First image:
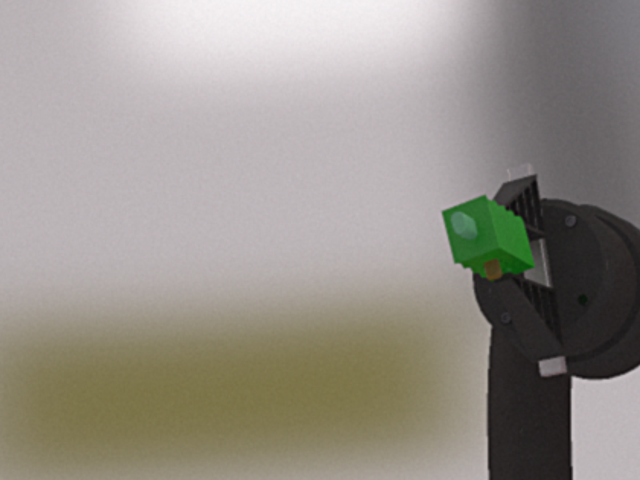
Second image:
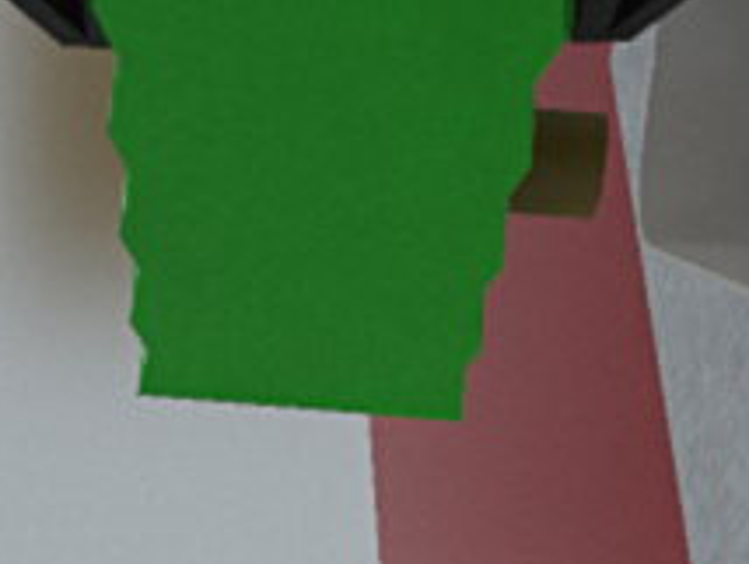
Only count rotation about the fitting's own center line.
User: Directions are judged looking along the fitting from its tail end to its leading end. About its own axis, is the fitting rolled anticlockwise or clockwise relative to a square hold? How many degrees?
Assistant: clockwise, 6 degrees

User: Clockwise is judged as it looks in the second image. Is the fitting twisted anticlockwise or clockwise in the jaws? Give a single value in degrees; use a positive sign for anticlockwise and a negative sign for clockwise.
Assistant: -6

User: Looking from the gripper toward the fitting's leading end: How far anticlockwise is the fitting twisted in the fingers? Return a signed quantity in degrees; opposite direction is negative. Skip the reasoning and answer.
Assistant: -6

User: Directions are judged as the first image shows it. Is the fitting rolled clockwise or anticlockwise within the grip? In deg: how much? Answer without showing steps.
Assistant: anticlockwise, 6 degrees

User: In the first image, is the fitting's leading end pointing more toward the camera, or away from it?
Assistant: toward
